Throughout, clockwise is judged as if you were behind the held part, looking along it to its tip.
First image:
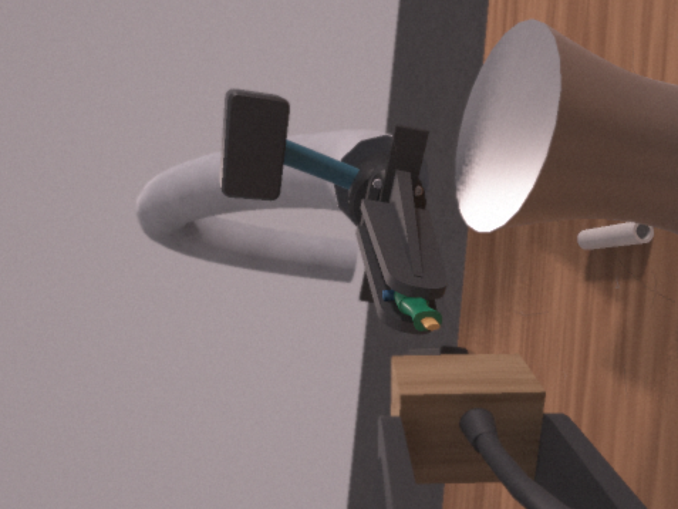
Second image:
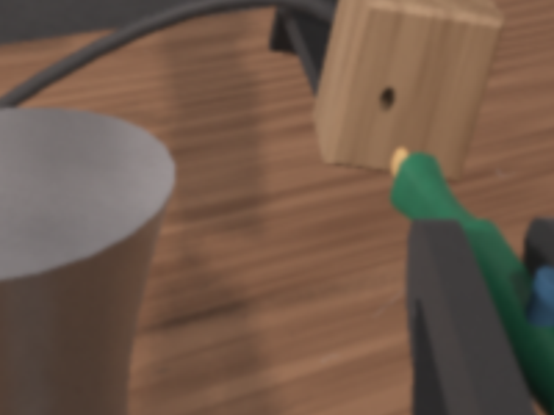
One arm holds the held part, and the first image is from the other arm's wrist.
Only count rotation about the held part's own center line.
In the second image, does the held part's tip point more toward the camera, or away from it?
Away

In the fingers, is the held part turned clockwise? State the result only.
Yes
